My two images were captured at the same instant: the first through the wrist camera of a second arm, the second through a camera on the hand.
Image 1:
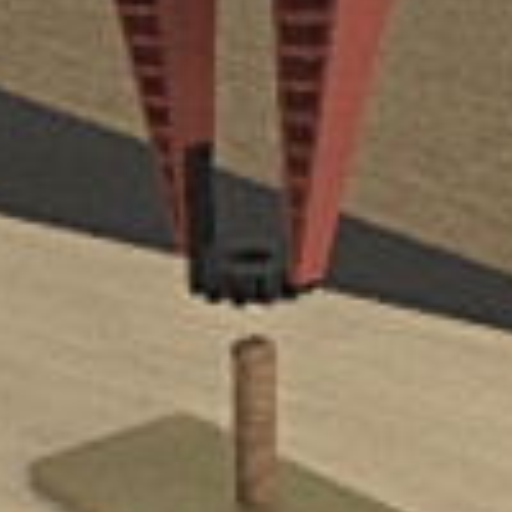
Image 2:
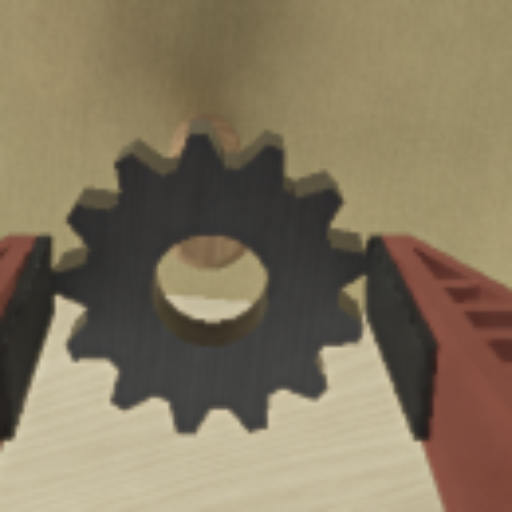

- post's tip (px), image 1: (253, 341)
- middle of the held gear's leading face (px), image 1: (251, 285)
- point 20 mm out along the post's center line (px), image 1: (251, 268)
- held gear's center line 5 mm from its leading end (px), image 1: (251, 267)
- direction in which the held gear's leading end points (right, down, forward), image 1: [0.03, 0.90, 0.44]
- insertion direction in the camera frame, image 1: [0.05, 0.92, 0.40]
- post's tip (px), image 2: (208, 229)
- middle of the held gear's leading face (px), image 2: (212, 268)
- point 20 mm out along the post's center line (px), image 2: (210, 283)
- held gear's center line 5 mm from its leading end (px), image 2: (211, 283)
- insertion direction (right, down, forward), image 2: [0.00, -0.29, 0.96]
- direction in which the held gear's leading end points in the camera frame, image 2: [0.04, -0.27, 0.96]
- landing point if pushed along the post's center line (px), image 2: (210, 229)
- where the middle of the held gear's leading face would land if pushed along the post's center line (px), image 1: (252, 341)
